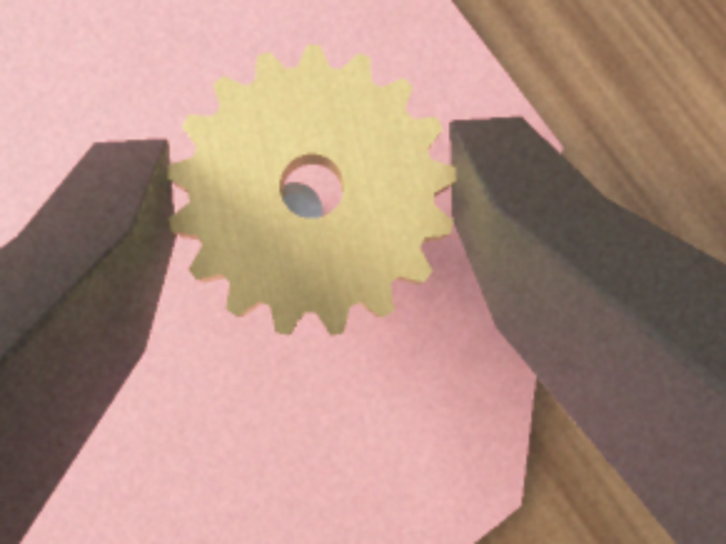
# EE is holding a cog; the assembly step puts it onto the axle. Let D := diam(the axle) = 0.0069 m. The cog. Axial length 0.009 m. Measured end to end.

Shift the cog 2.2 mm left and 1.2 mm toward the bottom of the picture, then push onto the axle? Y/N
Yes. It's already straight, so go ahead.
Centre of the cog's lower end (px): [312, 194]
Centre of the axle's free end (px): [294, 209]
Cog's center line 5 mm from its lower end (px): [312, 190]
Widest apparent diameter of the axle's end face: 33 px
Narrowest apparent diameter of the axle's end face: 32 px
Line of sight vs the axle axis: 5.6 deg
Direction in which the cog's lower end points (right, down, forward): [-0.02, 0.27, 0.96]
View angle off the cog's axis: 6.2 deg
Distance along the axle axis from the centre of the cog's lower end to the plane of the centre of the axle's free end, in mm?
Hard to tell when looking along the axis: about 0 to 8 mm. A side view would help.
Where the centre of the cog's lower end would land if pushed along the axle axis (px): [312, 198]
